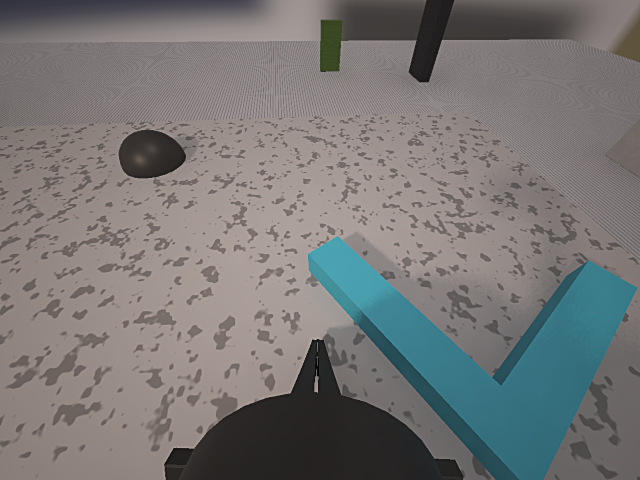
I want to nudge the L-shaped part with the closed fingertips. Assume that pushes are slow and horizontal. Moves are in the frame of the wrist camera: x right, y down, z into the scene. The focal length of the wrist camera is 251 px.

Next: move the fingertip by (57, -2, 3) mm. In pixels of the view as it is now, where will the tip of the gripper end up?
(410, 342)

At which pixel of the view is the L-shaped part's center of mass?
(475, 334)

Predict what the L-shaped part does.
It slides along with almost no turn.
